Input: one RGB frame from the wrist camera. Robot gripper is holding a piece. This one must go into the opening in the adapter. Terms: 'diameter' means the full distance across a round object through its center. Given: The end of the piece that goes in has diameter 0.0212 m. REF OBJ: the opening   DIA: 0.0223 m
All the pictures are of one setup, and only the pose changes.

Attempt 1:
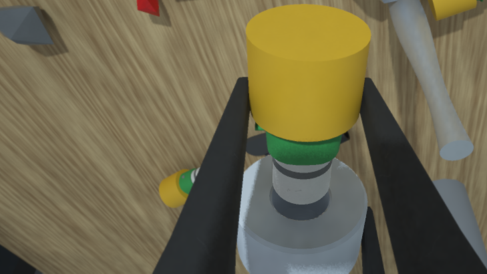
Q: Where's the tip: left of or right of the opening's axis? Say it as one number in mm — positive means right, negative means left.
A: 0.0

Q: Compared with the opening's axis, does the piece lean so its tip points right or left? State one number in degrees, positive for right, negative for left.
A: 0

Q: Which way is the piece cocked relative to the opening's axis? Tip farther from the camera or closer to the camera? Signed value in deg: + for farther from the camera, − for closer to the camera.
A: 0
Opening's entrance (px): (300, 195)
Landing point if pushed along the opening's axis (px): (300, 195)

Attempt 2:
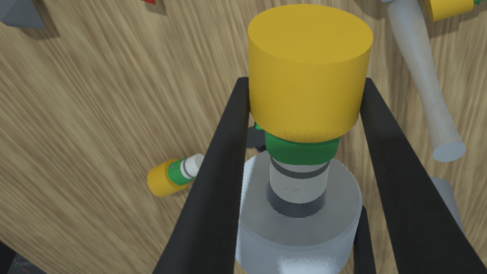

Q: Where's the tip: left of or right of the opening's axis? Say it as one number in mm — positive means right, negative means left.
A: +0.2

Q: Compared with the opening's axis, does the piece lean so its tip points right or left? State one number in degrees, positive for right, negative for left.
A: +1

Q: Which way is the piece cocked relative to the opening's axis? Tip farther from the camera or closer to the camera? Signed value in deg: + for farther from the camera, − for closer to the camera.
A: 0
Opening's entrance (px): (296, 192)
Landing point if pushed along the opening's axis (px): (296, 193)
